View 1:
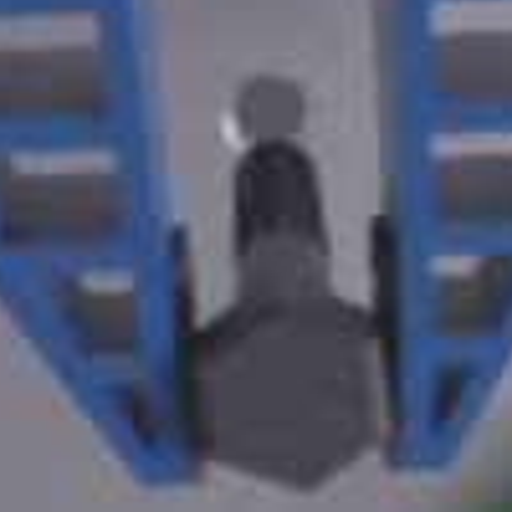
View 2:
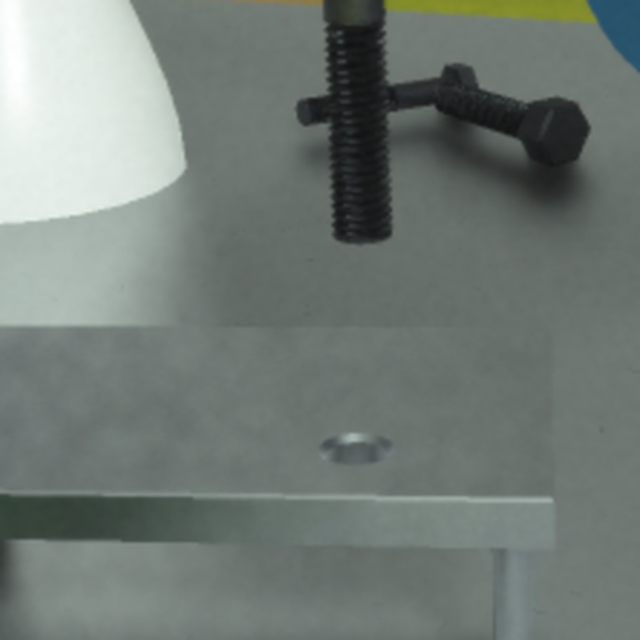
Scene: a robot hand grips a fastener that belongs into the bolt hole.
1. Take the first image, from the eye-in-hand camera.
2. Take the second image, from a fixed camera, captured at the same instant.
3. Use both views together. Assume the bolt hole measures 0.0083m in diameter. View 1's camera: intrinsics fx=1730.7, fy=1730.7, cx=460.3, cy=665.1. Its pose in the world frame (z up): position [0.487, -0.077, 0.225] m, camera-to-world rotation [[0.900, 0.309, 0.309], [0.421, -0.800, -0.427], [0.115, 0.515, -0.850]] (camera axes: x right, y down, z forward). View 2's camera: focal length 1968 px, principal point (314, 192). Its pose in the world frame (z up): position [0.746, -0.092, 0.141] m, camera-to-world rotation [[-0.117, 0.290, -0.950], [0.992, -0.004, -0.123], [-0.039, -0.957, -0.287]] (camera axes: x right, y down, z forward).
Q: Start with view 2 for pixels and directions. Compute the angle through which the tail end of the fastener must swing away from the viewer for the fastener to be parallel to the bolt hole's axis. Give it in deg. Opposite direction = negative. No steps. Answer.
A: 0
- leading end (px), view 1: (276, 179)
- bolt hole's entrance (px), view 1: (270, 121)
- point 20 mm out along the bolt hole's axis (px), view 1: (274, 171)
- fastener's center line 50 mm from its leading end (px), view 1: (290, 381)
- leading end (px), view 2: (362, 236)
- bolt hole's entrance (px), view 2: (356, 448)
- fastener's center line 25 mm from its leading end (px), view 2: (355, 46)
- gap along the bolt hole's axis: 29.5 mm
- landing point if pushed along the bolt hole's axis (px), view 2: (369, 446)
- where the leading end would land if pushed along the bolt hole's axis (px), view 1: (269, 103)
